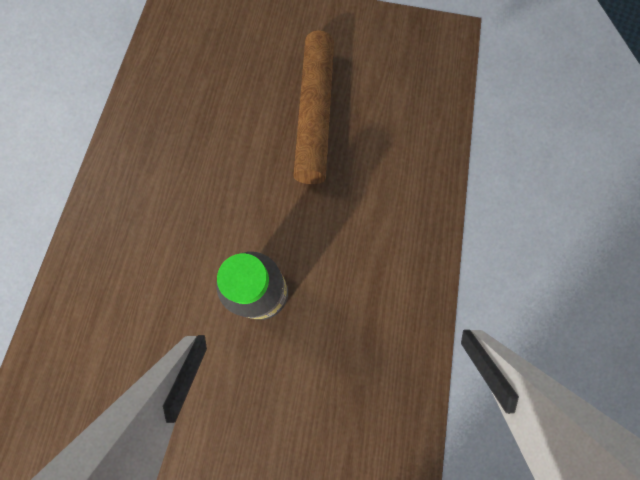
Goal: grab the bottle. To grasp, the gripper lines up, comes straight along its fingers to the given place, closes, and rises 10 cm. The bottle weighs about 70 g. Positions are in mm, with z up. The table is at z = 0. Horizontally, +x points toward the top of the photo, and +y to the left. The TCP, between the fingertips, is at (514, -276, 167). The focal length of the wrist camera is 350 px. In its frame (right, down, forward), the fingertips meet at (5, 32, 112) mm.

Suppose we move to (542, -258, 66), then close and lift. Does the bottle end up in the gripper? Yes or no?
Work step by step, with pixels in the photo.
Open fingertips: (228, 289) and (361, 287)
Their height above the table: 66 mm
Way in: a finger hits the bottle at (224, 293).
Answer: No
